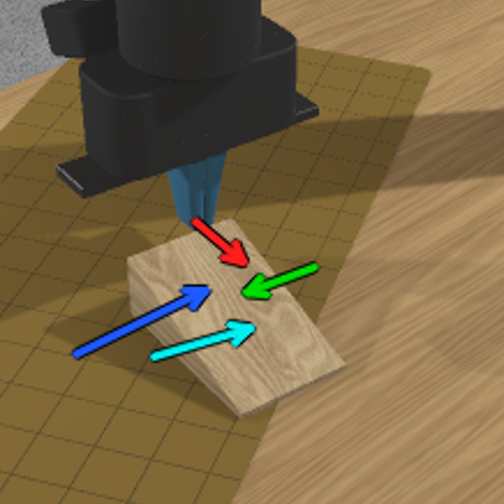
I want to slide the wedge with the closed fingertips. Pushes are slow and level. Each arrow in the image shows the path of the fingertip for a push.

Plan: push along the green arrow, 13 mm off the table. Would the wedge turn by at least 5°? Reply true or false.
false
